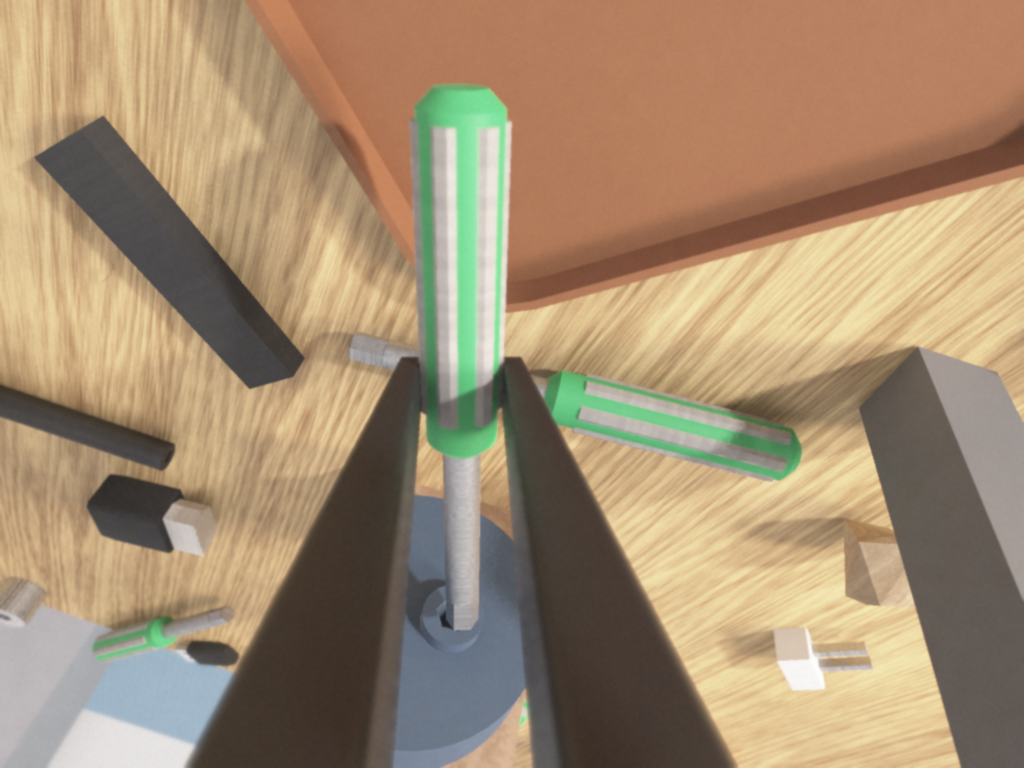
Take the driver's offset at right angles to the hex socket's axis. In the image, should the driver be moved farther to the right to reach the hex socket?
No
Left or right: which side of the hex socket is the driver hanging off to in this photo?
right
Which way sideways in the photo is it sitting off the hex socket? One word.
right
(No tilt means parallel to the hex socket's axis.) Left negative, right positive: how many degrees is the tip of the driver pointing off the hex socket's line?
14°
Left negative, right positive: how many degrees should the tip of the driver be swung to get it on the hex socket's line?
-14°
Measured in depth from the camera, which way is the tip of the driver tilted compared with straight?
Toward the camera
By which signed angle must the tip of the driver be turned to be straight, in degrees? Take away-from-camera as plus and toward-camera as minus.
+12°
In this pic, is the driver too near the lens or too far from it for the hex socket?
Too near
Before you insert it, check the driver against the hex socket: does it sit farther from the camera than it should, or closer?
Closer
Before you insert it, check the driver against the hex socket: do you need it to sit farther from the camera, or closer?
Farther
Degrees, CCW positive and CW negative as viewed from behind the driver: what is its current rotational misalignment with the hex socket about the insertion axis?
12°
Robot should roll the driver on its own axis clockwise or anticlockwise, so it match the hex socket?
clockwise
